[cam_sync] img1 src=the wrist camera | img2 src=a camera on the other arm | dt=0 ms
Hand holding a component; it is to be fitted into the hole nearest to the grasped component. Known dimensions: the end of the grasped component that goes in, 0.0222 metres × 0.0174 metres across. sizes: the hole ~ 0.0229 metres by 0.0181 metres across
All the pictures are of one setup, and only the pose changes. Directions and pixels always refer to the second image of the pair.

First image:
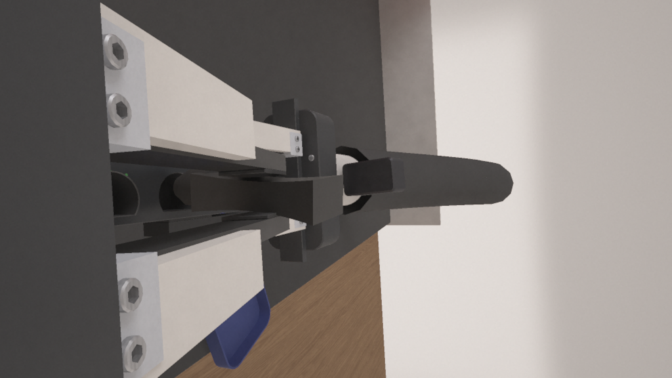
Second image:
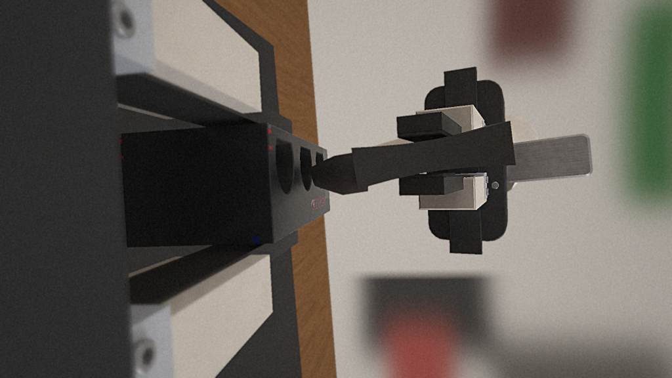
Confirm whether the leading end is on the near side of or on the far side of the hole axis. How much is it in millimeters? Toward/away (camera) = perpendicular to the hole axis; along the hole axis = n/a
0.3 mm to the far side

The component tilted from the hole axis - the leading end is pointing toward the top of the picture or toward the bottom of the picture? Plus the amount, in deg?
6 degrees down
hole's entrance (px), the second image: [306, 164]
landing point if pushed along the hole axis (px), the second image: [307, 174]
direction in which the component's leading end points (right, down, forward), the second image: [-0.98, 0.15, 0.15]

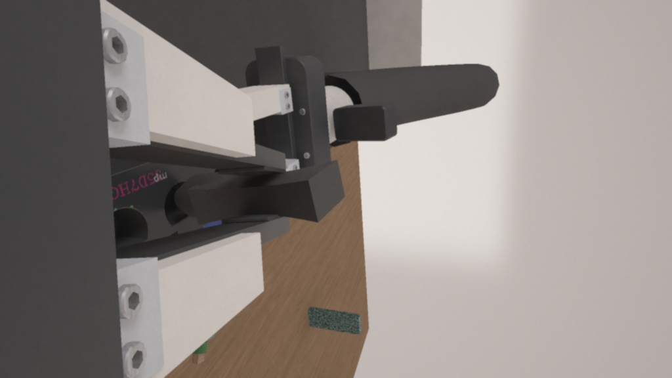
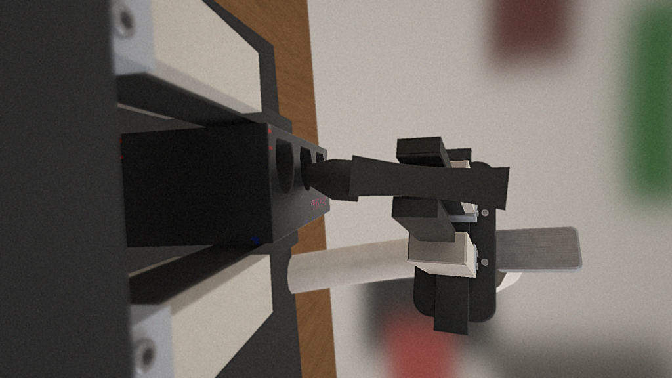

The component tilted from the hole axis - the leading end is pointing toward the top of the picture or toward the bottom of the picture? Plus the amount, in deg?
8 degrees up
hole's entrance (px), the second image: [306, 164]
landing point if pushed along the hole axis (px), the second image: [306, 172]
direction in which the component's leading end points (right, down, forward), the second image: [-0.99, -0.09, 0.11]

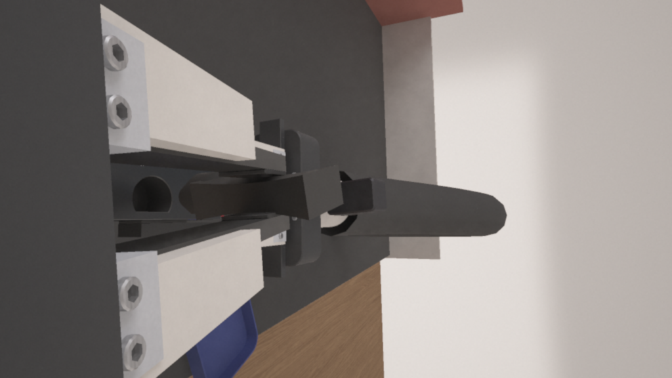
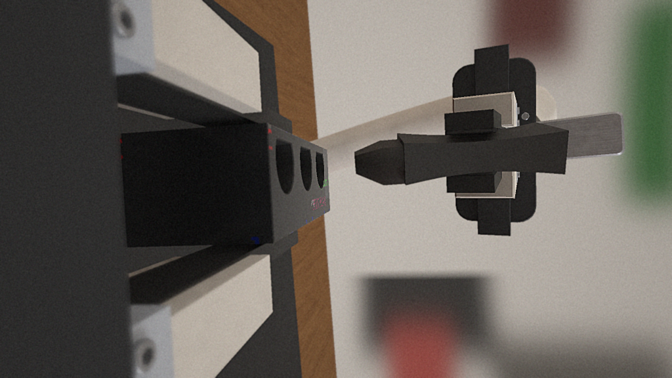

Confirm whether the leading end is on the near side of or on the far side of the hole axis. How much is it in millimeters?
2.7 mm to the near side

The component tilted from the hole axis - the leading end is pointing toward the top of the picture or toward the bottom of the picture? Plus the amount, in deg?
1 degree down
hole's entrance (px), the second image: [306, 164]
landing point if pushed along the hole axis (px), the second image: [305, 163]
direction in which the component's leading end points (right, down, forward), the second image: [-0.99, 0.07, 0.08]

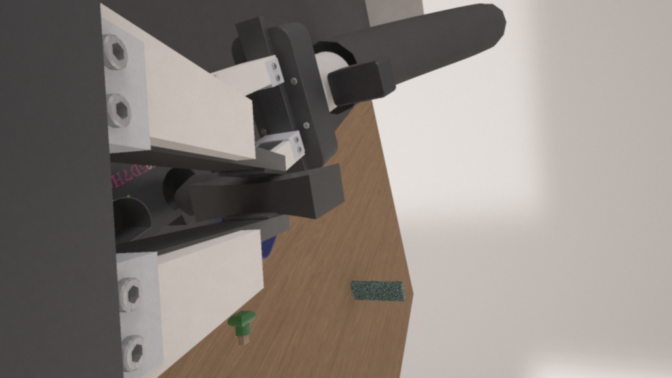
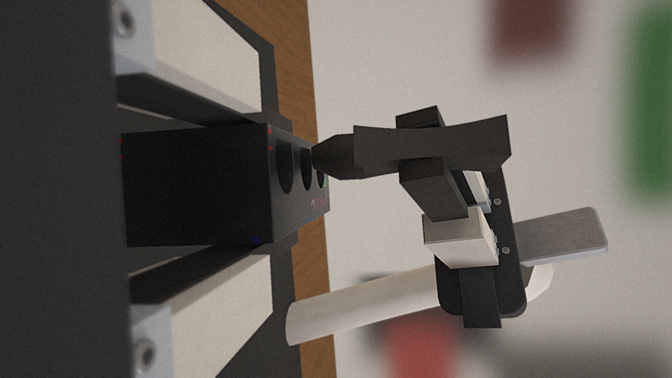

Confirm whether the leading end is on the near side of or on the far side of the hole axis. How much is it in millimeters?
4.2 mm to the far side

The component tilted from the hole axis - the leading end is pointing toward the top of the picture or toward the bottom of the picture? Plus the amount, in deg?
0 degrees
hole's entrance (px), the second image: [306, 164]
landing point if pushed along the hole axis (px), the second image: [308, 157]
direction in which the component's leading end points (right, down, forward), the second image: [-0.99, 0.05, 0.14]
